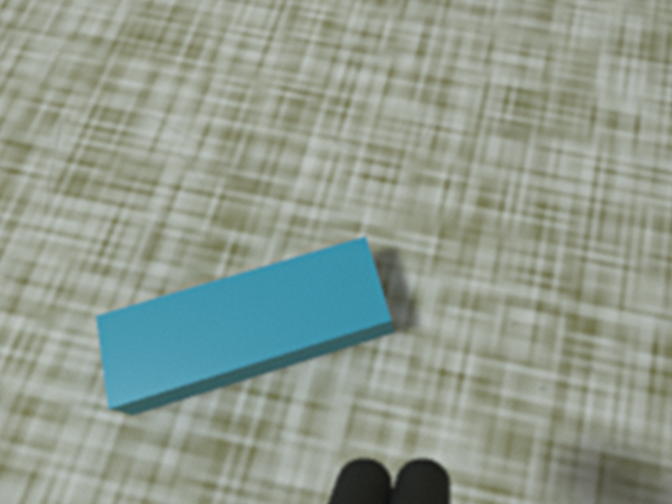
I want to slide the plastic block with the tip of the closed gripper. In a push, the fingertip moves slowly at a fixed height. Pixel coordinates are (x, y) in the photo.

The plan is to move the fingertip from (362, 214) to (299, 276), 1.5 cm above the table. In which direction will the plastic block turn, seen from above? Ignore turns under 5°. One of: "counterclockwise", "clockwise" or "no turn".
clockwise
